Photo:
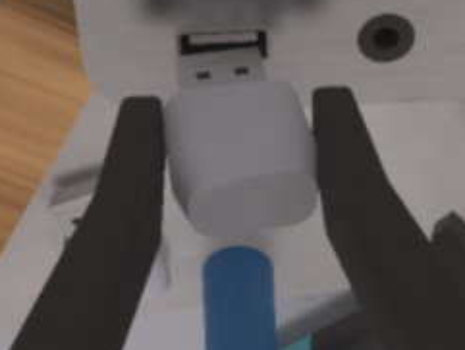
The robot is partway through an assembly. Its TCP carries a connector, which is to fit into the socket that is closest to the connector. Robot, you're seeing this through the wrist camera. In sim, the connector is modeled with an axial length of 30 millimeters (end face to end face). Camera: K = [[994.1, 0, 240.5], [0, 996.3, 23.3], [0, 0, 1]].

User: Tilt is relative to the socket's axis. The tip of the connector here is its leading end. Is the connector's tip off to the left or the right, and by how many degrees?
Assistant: The left, 8°
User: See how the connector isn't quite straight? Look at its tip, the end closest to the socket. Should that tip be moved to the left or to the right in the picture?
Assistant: Right
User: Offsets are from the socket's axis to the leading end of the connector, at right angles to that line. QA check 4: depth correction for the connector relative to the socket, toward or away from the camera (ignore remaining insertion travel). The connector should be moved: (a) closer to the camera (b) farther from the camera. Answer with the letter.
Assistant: a
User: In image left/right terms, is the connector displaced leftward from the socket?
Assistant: Yes
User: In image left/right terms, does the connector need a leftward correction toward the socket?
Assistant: No
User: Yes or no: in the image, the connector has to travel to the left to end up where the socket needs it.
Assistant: No
